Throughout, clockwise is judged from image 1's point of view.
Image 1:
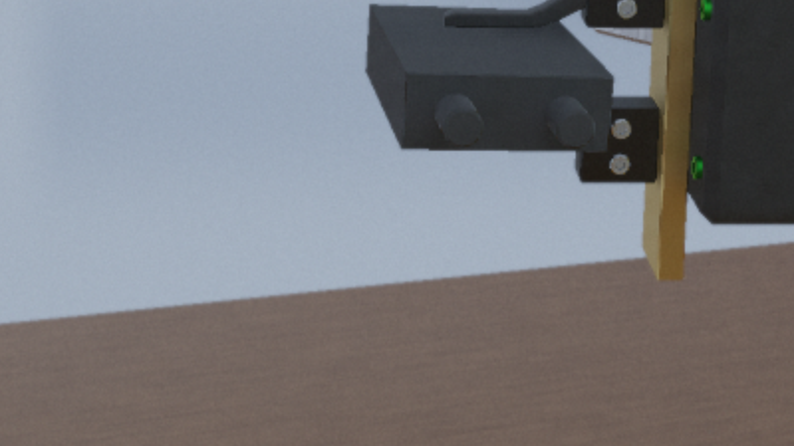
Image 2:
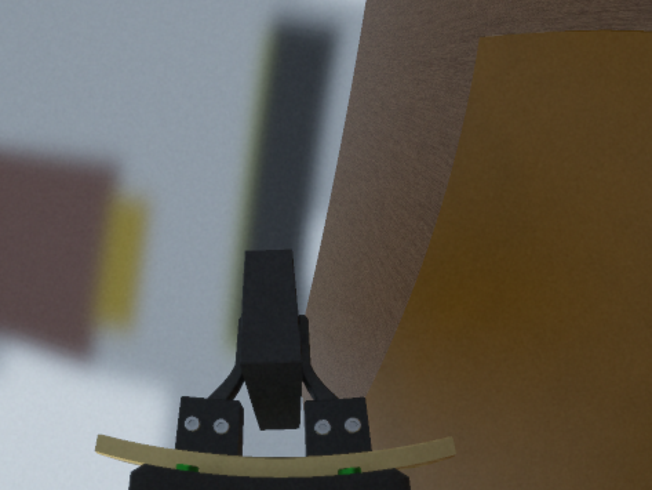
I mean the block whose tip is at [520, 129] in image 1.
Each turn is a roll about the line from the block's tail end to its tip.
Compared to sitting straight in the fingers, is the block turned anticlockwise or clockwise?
clockwise
